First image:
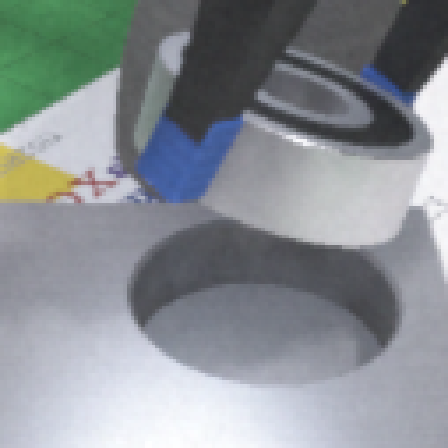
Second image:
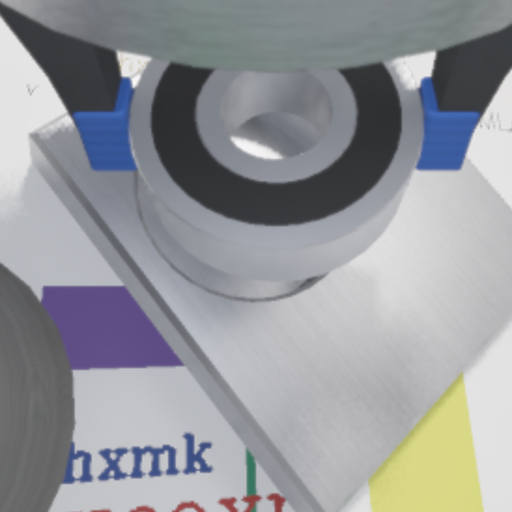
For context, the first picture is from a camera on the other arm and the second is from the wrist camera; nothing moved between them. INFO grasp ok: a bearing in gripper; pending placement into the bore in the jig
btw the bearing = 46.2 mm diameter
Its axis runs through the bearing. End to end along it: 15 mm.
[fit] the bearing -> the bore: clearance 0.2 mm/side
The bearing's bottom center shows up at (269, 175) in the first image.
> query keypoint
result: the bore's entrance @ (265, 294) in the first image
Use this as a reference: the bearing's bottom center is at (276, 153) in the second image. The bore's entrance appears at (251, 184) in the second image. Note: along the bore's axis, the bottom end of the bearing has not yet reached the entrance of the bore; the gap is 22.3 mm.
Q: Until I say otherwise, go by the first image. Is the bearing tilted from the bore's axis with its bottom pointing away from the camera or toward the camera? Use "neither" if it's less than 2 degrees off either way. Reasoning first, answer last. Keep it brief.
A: If it were straight, the bearing would be seen about 59° from end-on
It's seen about 70° from end-on
Its back end leans 70 - 59 = 11° away from the camera, so its bottom points toward the camera
Answer: Toward
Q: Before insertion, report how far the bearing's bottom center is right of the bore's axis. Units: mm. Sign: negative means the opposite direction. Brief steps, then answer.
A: Bottom at (269, 175), bore at (265, 294)
Gap along the axis ≈ 22.3 mm
Pushed straight in, it lands at (260, 285)
Its miss has a component of 5.8 px left
Scale that way ≈ 5.7 px/mm
Offset = 5.8 / 5.7 = 1.0 mm
Answer: -1.0
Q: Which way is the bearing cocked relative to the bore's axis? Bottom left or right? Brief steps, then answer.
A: Bottom at (269, 175)
10 mm back along its center line: (289, 118)
If it were straight, that would be at (273, 120)
The difference has a component of 15.4 px right
At about 6.25 px/mm, that's 15.4 / 6.25 = 2.5 mm
Its back end leans asin(2.5 / 10) = 14° that way, so its bottom points left
Answer: Left
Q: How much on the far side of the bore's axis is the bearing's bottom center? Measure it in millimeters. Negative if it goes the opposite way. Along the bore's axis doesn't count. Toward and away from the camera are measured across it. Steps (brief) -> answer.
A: The first image: bottom at (269, 175), bore at (265, 294)
The second image: bottom at (276, 153), bore at (251, 184)
Let g be the gap along the axis, d the offset away from the first image's camera, and s the offset to the right in the first image
s ≈ -1.0 mm
In the first image it looks 19.4 mm out along the axis: 0.8 g + 0.6 d = 19.4
In the second image it looks 6.9 mm out along the axis: 0.41 g - 0.85 d + 0.33 s = 6.9
Solving: g = 22.5 mm, d = 2.3 mm
Answer: +2.3
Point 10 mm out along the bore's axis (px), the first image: (269, 247)
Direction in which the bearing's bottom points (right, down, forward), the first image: [-0.31, 0.81, 0.50]
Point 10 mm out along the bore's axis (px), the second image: (265, 167)
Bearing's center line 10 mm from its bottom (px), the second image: (276, 124)
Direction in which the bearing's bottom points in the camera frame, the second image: [0.00, 0.49, 0.87]
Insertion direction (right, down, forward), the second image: [-0.29, 0.38, 0.88]
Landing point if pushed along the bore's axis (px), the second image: (244, 193)
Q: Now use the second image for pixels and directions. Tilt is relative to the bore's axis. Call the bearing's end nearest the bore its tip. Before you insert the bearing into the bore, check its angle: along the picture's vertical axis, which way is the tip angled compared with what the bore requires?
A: Down
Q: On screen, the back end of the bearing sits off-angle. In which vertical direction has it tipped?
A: Up
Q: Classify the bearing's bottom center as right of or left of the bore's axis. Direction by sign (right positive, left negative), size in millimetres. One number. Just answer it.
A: -1.5
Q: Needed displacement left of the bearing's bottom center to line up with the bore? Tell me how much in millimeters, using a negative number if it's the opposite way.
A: -1.5
